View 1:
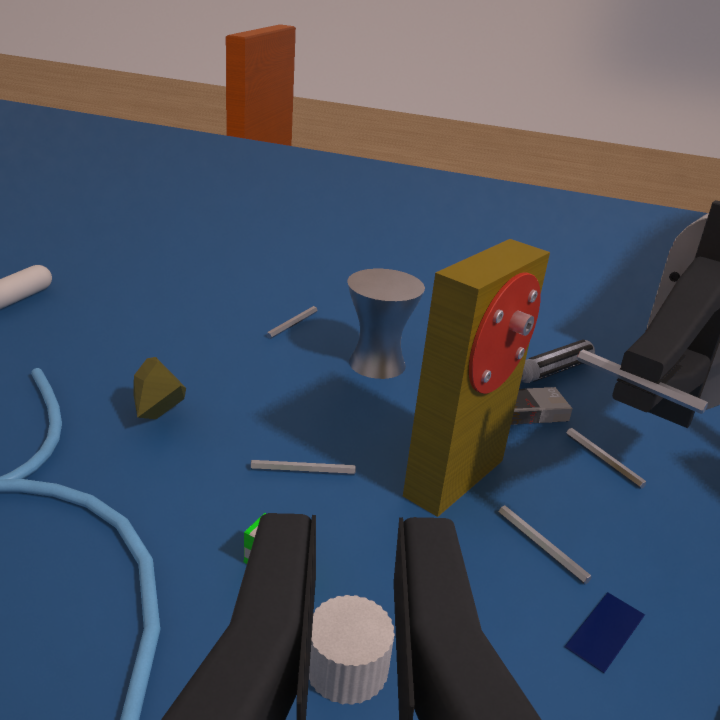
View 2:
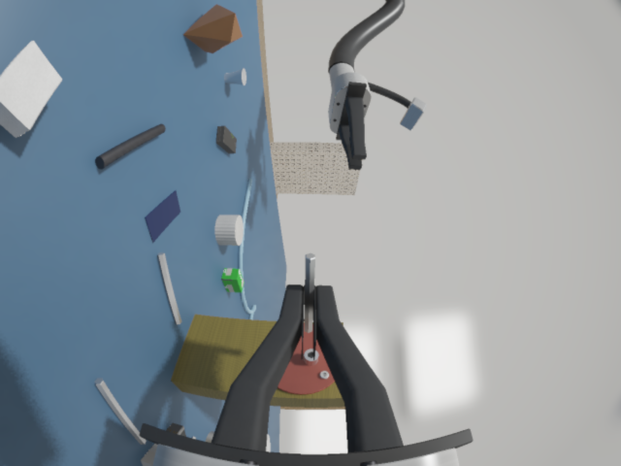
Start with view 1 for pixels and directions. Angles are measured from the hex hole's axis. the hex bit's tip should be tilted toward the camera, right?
yes
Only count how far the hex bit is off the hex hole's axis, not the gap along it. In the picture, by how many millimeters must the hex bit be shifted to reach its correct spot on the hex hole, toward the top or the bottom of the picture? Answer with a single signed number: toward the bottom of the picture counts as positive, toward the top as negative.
-3.5 mm
